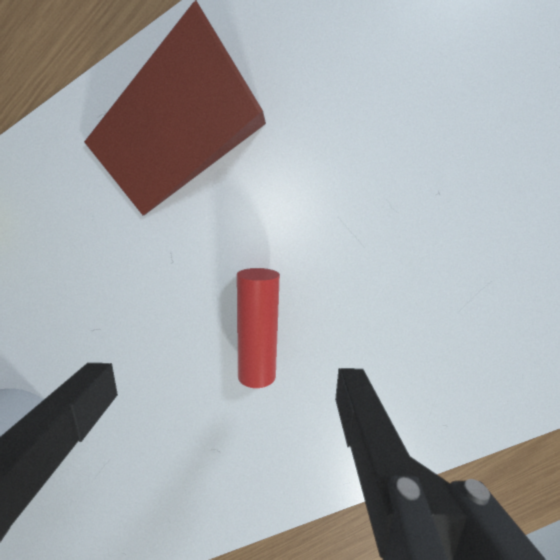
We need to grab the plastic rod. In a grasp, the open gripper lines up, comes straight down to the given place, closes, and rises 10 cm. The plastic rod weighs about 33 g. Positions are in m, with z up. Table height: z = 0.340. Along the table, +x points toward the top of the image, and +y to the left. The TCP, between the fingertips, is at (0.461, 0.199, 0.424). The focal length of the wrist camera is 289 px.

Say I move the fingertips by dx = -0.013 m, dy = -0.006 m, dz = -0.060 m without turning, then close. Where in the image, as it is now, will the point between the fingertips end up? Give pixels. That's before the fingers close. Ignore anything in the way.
(255, 334)

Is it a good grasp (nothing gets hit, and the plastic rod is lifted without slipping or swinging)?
No.
